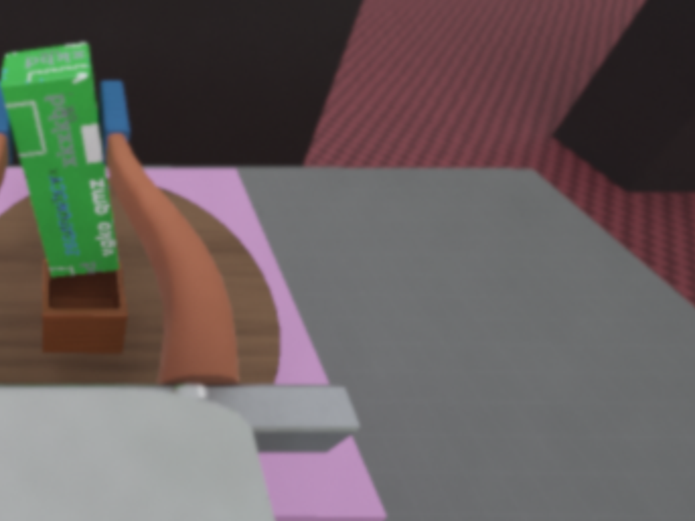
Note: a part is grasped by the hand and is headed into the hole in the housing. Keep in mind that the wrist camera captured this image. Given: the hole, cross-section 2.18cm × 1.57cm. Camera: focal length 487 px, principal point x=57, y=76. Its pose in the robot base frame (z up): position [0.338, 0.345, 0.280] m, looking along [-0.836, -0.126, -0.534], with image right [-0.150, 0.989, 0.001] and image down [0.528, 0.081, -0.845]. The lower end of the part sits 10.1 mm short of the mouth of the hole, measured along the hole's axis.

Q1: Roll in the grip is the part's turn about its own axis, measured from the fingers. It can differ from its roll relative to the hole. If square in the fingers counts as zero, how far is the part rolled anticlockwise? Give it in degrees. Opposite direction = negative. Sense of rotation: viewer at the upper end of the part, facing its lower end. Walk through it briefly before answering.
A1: Across its lower end, its midline runs from x=51, y=256 to x=117, y=249
Square in the fingers, that would run from x=51, y=256 to x=117, y=249
So it's rolled about 0°
=> 0

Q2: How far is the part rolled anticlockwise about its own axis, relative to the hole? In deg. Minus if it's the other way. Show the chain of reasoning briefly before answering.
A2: Across its lower end, its midline runs from x=51, y=256 to x=117, y=249
Matched to the hole, that would run from x=51, y=256 to x=117, y=250
So it's rolled about 0°
=> 0

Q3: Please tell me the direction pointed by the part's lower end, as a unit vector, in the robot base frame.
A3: [-0.02, 0.16, -0.99]

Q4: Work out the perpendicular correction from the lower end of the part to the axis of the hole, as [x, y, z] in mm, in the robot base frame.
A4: [4.2, 0.6, 0.0]

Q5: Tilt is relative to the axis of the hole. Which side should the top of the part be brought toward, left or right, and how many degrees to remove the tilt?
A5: Right, 9°

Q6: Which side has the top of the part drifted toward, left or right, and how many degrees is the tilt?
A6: Left, 9°

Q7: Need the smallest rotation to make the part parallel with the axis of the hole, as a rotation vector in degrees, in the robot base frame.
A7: [-9, -1, 0]

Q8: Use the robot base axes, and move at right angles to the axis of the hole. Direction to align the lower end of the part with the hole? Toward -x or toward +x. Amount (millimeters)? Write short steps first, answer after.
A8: Move to the right ≈ 0.4 mm, along [-0.06, 1.00, 0.00]
Move further from the camera ≈ -4.2 mm, along [-1.00, -0.06, 0.00]
x: 0.4 × -0.06 + -4.2 × -1.0 = 4.2 mm
=> +x, 4.2 mm

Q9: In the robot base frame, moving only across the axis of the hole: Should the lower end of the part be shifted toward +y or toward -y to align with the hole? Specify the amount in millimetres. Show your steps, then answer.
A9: Move to the right ≈ 0.4 mm, along [-0.06, 1.00, 0.00]
Move further from the camera ≈ -4.2 mm, along [-1.00, -0.06, 0.00]
y: 0.4 × 1.0 + -4.2 × -0.06 = 0.7 mm
=> +y, 0.7 mm

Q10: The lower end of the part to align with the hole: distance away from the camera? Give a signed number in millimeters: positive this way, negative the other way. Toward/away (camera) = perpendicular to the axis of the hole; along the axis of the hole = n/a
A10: -4.2

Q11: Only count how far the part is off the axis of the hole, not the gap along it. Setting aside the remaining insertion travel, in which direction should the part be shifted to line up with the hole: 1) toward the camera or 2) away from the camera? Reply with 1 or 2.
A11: 1

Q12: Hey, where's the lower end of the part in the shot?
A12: x=84, y=253

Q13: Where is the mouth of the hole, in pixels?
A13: x=83, y=285

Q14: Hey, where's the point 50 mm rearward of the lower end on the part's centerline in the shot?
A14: x=58, y=128

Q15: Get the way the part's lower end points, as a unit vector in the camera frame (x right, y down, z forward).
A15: [0.16, 0.84, 0.53]

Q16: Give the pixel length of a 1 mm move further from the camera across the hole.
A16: 2.8

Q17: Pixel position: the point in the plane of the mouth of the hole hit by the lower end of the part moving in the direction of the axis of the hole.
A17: x=83, y=273
